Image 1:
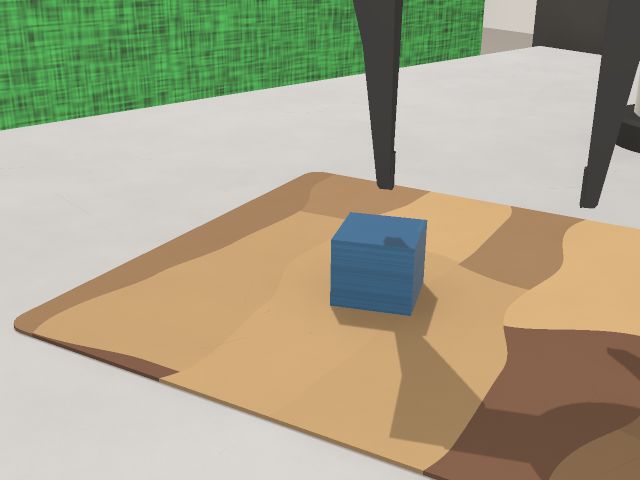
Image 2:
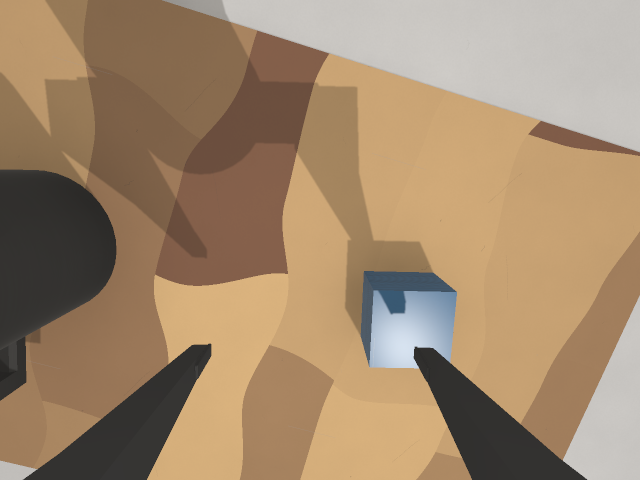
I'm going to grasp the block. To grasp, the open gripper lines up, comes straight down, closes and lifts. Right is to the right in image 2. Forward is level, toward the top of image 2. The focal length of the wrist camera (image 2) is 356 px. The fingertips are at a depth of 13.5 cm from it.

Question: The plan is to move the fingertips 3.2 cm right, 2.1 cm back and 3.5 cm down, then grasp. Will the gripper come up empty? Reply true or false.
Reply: true

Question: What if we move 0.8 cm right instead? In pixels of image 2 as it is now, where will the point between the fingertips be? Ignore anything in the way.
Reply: (334, 351)
